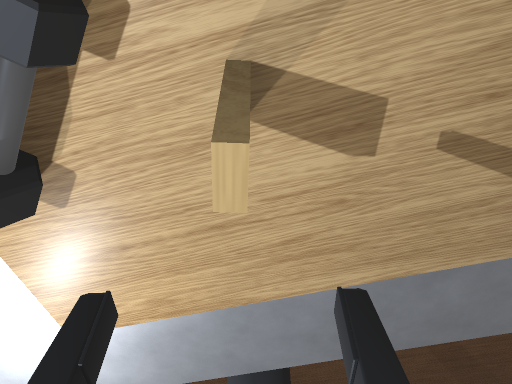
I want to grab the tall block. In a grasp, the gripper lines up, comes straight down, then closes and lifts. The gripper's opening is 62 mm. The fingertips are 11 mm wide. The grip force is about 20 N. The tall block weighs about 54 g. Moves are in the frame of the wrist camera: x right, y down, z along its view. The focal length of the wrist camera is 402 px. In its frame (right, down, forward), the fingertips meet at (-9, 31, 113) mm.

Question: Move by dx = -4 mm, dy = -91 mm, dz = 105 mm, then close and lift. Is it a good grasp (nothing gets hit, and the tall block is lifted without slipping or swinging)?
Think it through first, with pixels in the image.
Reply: Open fingertips: (175, 82) and (290, 79)
Their height above the table: 77 mm
Way in: clear.
Between the pads: nothing. They close 6 mm to the side of it.
Answer: No
